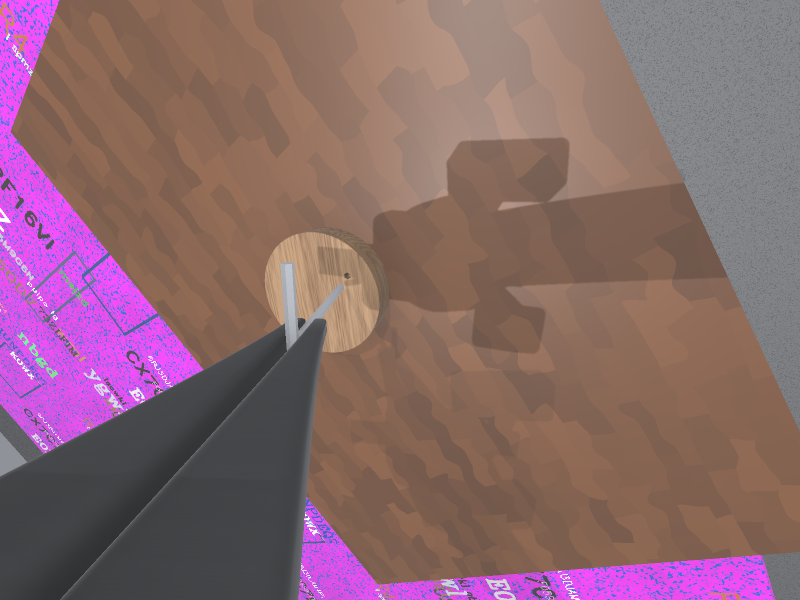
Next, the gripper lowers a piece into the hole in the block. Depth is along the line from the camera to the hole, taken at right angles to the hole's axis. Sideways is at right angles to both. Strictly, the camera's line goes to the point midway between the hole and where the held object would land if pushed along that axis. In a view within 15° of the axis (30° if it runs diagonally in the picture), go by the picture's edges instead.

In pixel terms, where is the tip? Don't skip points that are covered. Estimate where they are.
(340, 287)
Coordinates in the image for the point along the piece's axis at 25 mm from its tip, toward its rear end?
(331, 298)
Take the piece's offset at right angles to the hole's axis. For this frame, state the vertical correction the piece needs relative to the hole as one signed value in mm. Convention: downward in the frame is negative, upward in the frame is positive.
+3.6 mm
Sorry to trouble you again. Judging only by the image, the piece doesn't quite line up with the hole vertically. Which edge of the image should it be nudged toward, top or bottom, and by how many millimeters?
Top, 3.6 mm
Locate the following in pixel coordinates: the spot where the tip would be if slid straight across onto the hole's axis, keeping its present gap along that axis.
(341, 279)
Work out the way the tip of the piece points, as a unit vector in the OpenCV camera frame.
[0.00, -0.28, 0.96]
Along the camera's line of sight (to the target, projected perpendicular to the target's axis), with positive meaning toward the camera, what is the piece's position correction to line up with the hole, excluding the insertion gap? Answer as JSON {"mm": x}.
{"mm": 3.4}
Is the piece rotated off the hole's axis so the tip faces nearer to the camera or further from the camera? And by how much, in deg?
Further, 15 deg
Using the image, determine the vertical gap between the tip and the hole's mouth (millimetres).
8.3 mm
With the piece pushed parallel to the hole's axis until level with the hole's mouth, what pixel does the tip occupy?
(346, 283)
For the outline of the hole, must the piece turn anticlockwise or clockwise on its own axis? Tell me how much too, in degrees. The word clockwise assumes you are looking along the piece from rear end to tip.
Unclear from this view: probably between 26 deg clockwise and 15 deg anticlockwise. A closer look or another angle would help.
